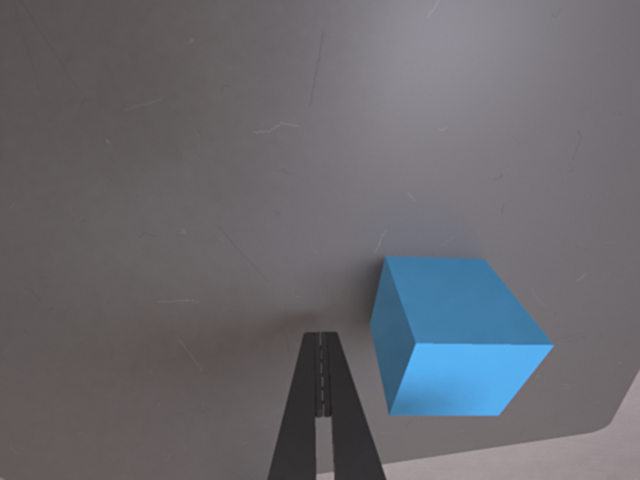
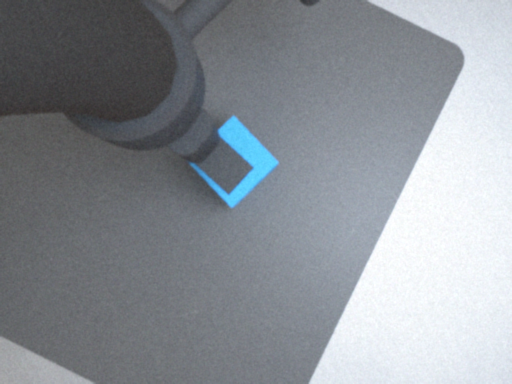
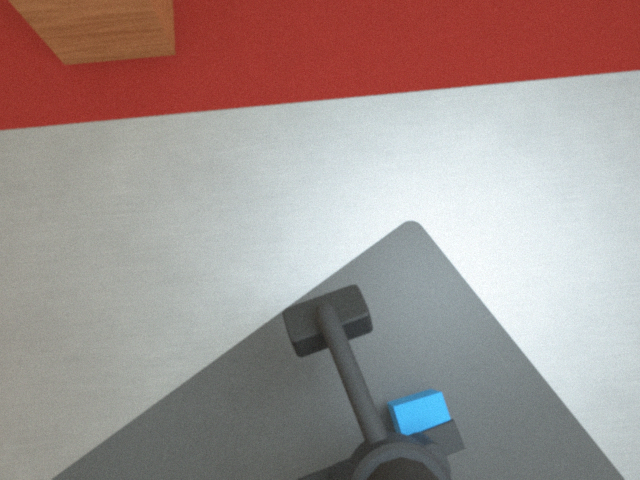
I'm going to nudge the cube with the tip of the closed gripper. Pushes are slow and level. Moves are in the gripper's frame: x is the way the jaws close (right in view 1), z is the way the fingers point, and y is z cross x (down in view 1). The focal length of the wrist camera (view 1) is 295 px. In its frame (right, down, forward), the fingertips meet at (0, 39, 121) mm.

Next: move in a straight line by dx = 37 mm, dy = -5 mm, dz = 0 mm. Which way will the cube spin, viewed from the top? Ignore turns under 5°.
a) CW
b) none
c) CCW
b
